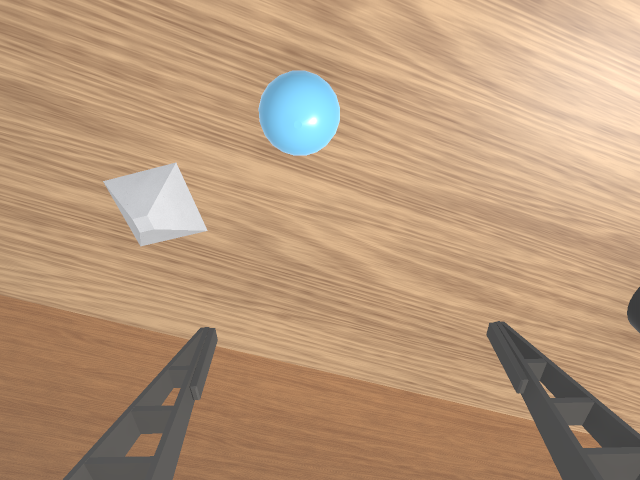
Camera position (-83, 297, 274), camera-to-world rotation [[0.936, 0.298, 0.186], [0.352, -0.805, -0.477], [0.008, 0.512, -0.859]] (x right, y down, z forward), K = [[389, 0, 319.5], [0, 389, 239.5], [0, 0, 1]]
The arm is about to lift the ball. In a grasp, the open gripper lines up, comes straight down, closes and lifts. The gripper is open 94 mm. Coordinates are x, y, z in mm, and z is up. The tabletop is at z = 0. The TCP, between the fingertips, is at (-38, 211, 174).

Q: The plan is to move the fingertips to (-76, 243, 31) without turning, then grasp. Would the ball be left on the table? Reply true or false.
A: false
